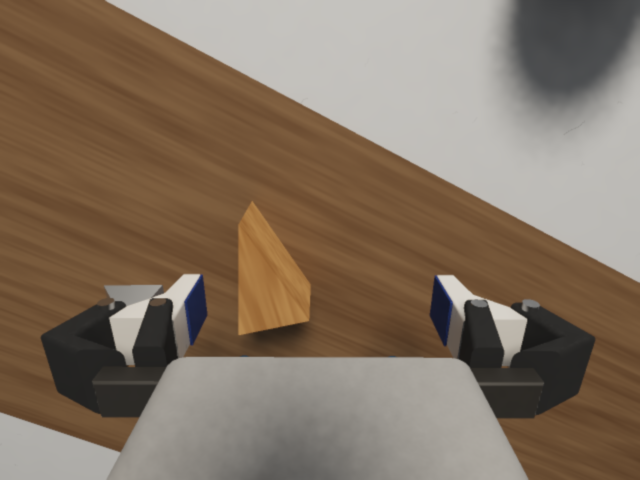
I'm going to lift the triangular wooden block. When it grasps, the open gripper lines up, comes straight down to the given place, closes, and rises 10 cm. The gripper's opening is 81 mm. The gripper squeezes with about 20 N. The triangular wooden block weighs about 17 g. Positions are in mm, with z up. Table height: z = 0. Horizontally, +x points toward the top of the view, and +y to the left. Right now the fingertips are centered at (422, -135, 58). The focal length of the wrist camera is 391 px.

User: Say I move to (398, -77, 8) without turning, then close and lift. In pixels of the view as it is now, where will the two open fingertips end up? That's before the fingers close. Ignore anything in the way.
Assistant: (120, 286) and (282, 287)

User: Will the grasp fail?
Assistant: Yes

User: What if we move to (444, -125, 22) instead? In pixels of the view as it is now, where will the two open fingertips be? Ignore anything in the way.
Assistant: (198, 205) and (390, 206)

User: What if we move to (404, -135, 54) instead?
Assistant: (213, 331) and (424, 331)

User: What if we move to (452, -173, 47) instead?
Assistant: (309, 205) and (537, 206)

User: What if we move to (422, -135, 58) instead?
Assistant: (205, 295) and (431, 295)

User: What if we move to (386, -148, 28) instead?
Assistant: (258, 329) and (432, 330)

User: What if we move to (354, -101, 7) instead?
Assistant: (181, 357) and (330, 357)

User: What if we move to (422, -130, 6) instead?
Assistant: (223, 241) and (392, 241)
